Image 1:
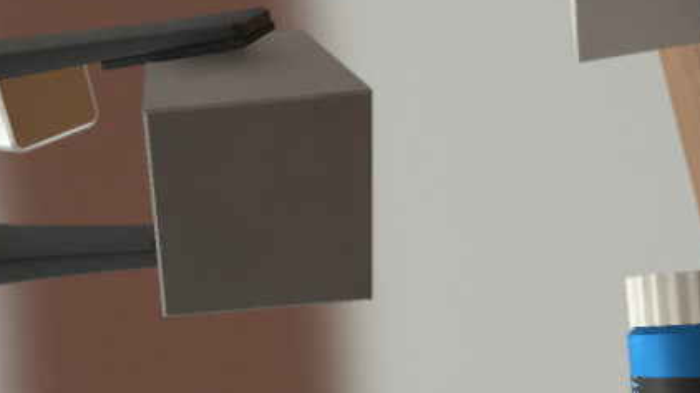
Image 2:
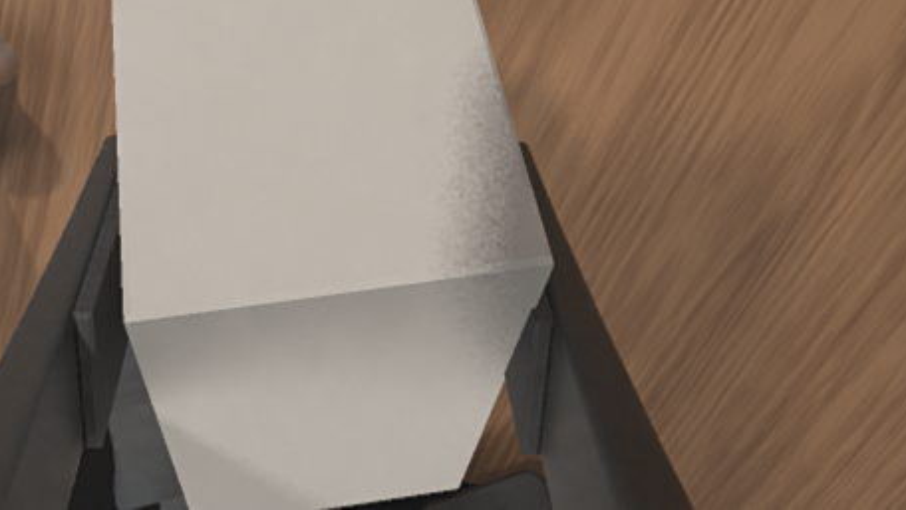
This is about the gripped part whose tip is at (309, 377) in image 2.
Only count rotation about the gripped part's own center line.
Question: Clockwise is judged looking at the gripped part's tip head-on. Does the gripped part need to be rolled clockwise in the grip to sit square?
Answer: No
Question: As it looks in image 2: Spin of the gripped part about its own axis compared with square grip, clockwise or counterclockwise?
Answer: Counterclockwise
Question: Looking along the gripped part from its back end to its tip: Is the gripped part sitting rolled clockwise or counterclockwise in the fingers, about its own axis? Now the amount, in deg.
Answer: 9 degrees counterclockwise
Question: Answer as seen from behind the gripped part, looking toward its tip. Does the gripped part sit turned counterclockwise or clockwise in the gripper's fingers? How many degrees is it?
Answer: 9 degrees counterclockwise
